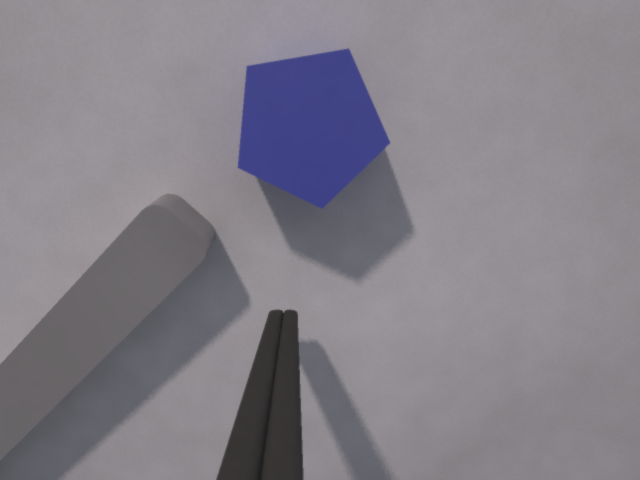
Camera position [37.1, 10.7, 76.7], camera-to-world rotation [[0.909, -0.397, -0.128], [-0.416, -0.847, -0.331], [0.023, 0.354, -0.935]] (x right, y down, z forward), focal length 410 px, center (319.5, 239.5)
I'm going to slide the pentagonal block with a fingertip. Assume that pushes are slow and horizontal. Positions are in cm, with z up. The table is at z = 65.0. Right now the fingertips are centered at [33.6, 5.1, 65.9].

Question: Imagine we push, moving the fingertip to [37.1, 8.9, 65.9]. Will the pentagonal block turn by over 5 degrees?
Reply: Yes.
